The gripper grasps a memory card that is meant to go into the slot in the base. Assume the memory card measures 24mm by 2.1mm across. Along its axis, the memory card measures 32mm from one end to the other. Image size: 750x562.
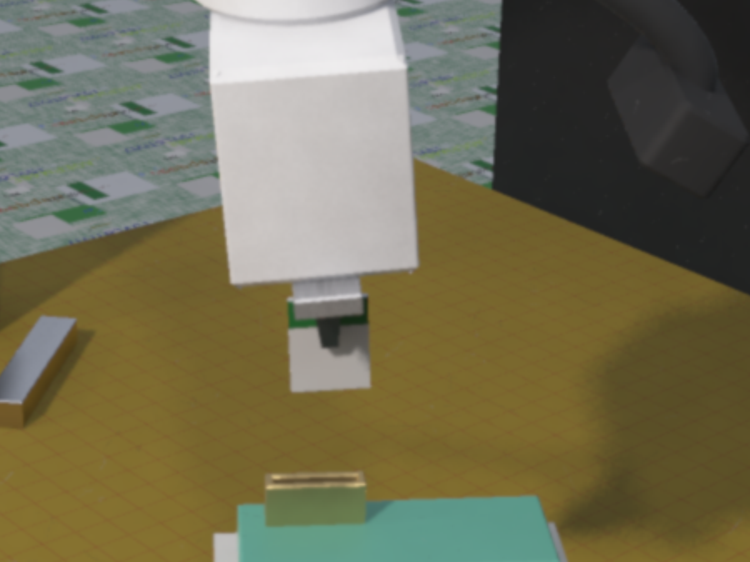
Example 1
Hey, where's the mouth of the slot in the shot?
(315, 478)
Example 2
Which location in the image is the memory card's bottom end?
(330, 388)
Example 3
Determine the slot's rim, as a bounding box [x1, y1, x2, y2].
[273, 474, 357, 483]
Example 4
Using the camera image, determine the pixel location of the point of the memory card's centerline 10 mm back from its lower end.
(329, 360)
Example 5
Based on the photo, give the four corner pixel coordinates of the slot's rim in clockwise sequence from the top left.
(273, 477), (356, 474), (357, 480), (274, 483)
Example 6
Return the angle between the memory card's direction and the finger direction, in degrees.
2
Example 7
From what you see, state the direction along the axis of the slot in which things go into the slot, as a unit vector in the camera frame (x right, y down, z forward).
[-0.06, 0.95, 0.32]
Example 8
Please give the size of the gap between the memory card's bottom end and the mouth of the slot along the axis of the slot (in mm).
30.7
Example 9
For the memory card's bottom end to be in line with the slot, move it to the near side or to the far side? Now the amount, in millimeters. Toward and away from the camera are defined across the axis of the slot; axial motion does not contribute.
0.3 mm to the near side
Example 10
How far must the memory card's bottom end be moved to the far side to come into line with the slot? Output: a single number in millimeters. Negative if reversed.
-0.3
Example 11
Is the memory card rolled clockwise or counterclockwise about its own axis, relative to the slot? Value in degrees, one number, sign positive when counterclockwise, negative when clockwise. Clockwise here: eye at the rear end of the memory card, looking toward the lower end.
-1
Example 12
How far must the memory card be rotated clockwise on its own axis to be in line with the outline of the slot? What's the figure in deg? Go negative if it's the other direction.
-1
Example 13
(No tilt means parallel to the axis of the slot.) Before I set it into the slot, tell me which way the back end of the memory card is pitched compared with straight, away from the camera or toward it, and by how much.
Toward the camera by 7°
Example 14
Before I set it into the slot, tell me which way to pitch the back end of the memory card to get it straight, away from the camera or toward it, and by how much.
Away from the camera by 7°
